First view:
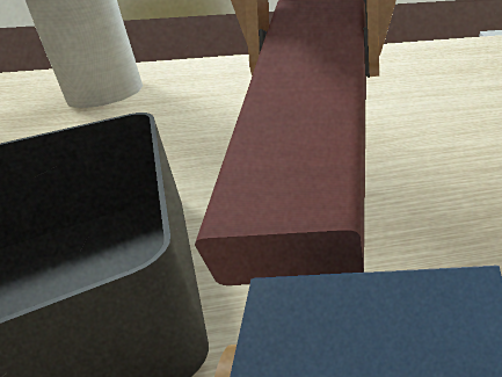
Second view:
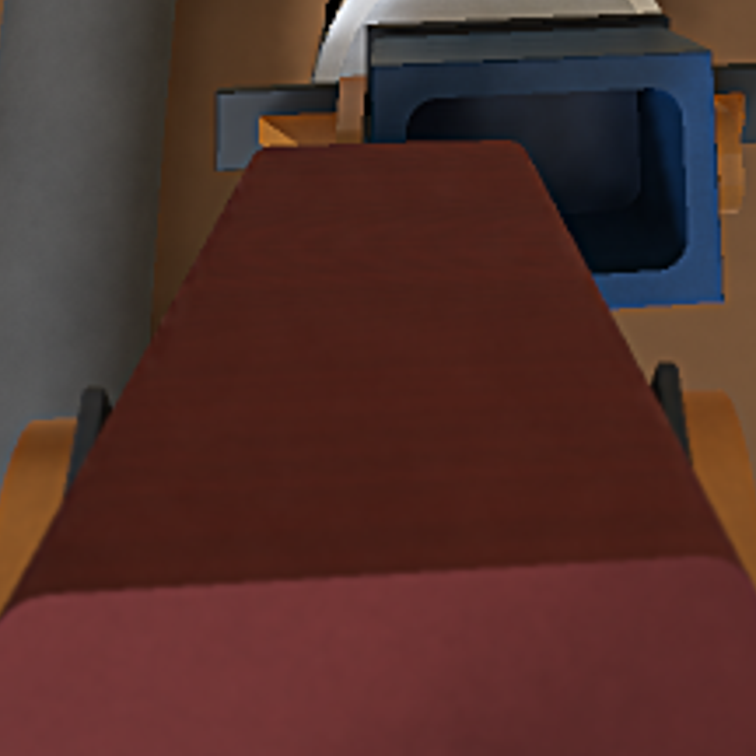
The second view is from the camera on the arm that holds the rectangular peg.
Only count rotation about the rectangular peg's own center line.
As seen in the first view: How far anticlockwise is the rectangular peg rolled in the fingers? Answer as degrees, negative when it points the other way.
0

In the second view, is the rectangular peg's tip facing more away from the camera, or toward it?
Away
